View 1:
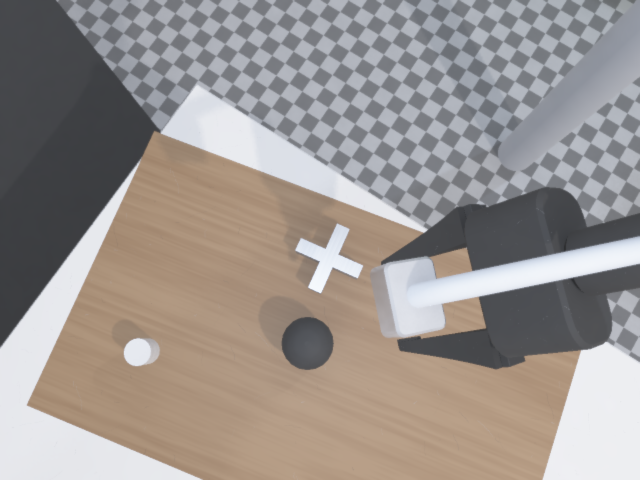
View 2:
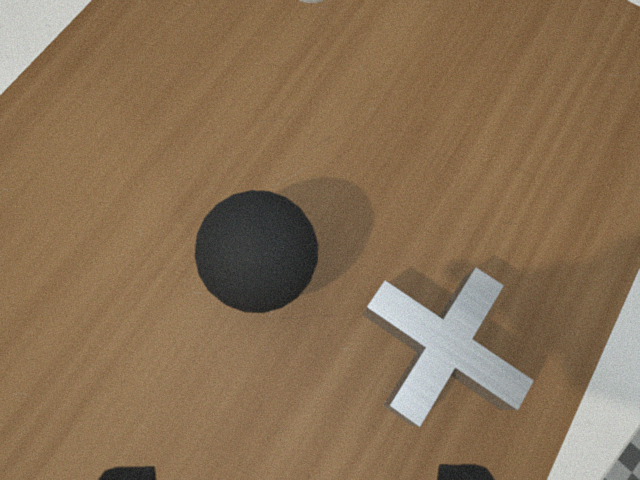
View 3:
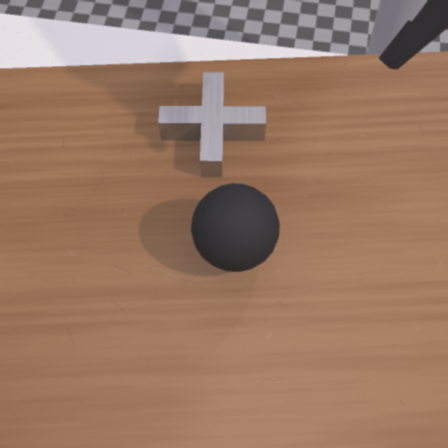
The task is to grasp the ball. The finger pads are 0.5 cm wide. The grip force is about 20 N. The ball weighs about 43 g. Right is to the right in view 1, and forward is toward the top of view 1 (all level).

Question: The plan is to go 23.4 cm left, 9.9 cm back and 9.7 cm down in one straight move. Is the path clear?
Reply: Yes.
